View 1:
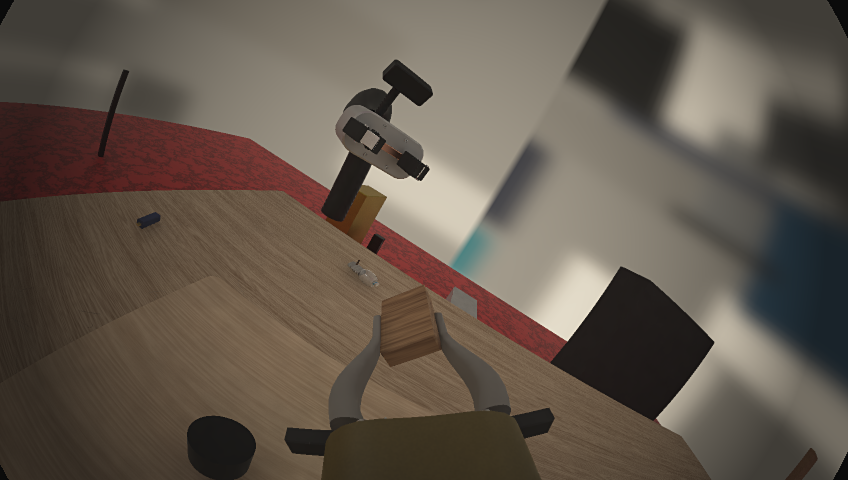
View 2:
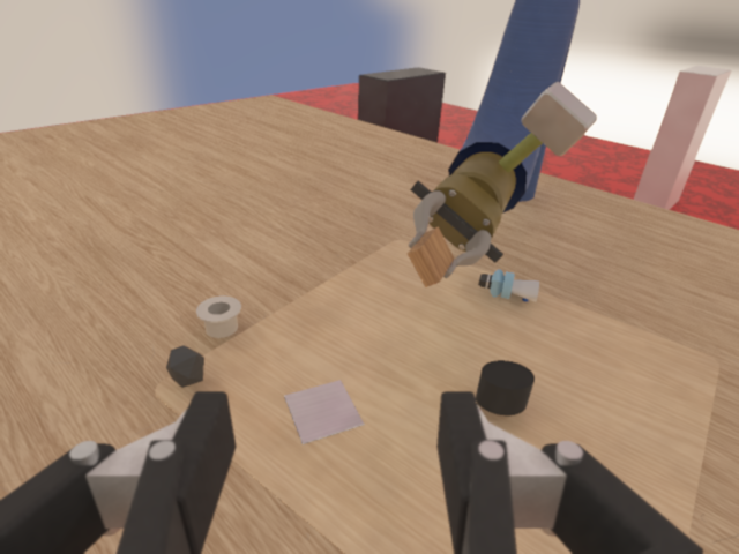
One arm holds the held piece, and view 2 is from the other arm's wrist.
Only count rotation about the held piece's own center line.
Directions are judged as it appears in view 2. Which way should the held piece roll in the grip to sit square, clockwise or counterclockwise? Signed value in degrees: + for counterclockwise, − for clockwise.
23

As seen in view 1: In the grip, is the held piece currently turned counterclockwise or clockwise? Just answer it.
Counterclockwise
